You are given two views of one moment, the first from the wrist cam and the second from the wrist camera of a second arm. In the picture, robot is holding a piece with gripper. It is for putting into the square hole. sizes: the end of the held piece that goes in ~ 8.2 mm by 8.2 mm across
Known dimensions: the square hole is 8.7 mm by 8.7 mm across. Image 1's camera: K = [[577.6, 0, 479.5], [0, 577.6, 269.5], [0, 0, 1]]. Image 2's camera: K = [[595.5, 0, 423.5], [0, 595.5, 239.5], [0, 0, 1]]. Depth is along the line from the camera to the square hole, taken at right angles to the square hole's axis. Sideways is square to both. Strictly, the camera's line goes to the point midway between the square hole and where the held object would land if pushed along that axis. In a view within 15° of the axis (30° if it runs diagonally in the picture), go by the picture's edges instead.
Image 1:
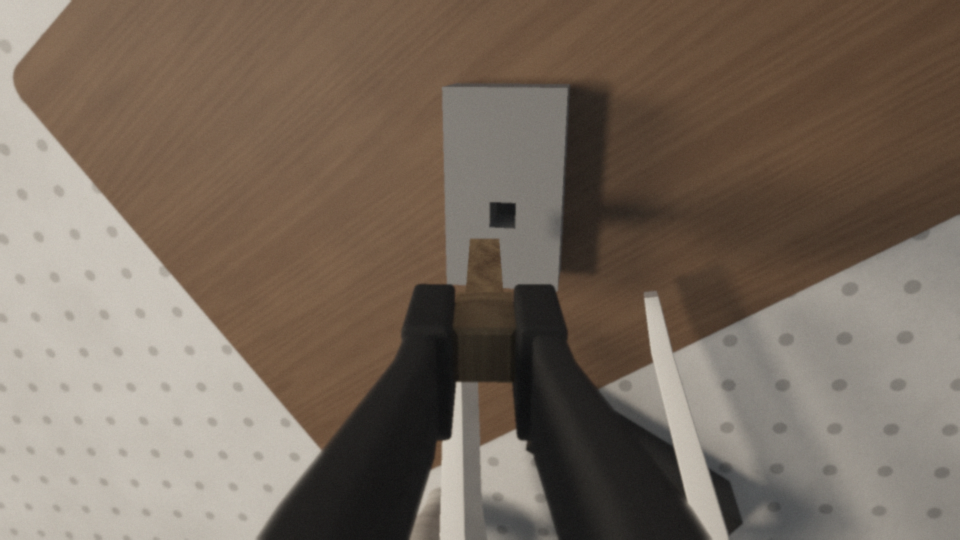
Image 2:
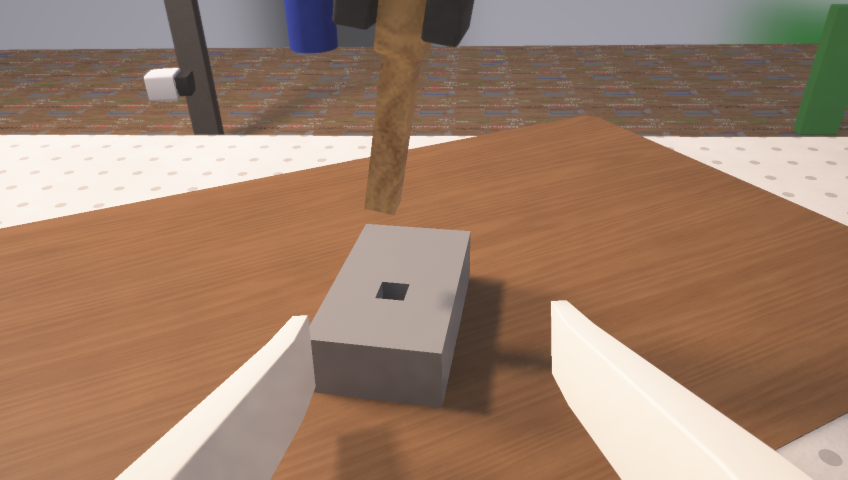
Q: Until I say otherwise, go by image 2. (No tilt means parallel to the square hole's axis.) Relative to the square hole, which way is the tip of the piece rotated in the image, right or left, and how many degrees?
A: Left, 9.6 degrees
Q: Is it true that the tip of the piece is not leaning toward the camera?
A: Yes
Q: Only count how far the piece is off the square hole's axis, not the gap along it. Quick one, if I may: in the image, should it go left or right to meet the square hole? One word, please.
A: right
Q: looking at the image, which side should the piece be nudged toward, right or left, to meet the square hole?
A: right
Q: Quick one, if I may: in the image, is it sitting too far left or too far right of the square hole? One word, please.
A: left
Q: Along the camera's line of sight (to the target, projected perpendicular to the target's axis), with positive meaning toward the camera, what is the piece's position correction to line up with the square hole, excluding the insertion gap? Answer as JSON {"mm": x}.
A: {"mm": -2.2}
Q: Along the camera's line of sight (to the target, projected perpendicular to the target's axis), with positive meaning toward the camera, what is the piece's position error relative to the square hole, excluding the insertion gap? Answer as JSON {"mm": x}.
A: {"mm": 2.2}
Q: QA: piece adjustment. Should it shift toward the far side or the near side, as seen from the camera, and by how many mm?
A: Far side, 2.2 mm
